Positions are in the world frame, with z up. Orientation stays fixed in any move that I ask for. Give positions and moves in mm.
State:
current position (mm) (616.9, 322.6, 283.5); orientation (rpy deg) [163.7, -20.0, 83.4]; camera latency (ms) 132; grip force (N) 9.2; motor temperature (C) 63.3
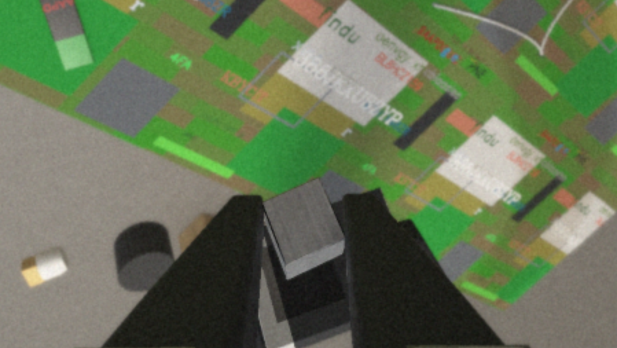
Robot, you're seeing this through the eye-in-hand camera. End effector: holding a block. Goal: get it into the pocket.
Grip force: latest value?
9.2 N

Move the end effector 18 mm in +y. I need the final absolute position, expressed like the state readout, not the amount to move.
(616.9, 340.6, 283.5)
